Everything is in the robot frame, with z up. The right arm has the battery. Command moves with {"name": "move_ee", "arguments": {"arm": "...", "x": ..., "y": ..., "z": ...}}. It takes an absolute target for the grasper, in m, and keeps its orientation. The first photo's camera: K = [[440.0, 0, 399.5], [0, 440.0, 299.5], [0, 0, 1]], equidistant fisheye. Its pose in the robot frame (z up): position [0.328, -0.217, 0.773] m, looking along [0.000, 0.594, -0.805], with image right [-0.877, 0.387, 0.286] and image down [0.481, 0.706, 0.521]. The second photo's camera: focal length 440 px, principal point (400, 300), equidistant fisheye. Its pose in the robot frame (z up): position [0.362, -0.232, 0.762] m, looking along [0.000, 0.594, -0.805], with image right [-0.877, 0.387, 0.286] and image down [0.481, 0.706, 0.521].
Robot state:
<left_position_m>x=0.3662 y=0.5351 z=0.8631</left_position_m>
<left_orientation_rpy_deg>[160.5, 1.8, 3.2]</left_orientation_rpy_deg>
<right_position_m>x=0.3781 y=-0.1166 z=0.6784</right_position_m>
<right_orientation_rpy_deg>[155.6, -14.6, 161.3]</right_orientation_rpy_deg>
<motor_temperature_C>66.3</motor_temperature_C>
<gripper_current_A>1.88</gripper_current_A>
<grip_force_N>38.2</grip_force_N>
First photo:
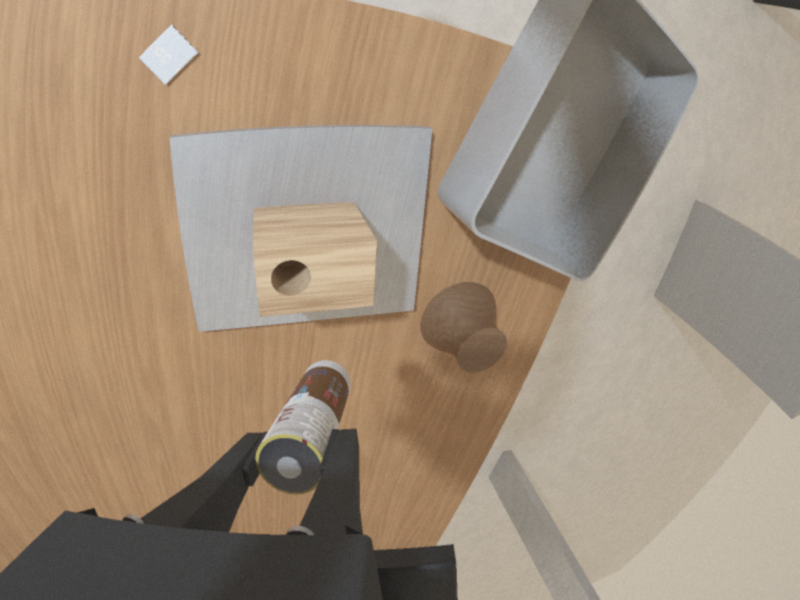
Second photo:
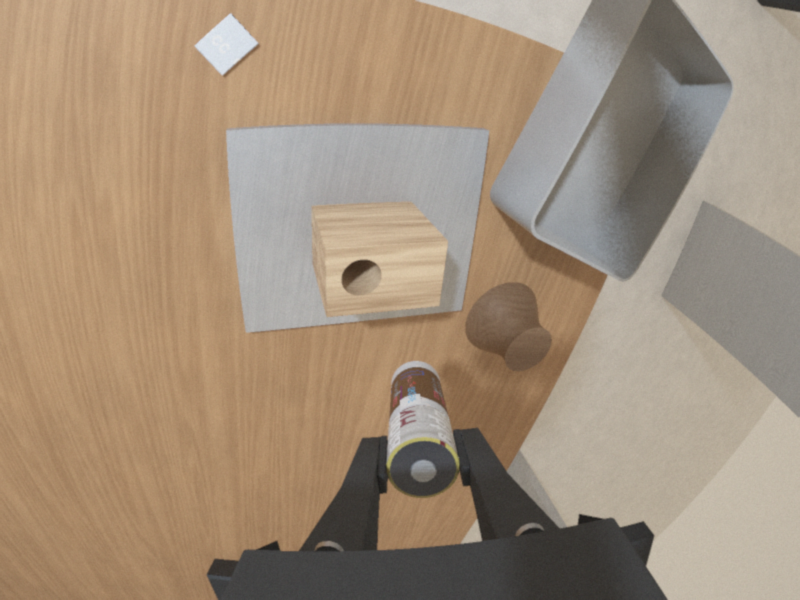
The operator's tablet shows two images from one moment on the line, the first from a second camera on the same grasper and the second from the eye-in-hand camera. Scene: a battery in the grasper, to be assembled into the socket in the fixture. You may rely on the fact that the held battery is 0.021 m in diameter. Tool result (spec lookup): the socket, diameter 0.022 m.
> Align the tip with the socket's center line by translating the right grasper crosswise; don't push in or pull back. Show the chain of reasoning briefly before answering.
Now at x=0.3781 y=-0.1166 z=0.6784
Move by x=0.0008 y=-0.0176 z=0.0000
x: 0.3781 + 0.0008 = 0.3789
y: -0.1166 - 0.0176 = -0.1342
z: 0.6784 + 0.0000 = 0.6784
Final answer: {"name": "move_ee", "arguments": {"arm": "right", "x": 0.3789, "y": -0.1342, "z": 0.6784}}
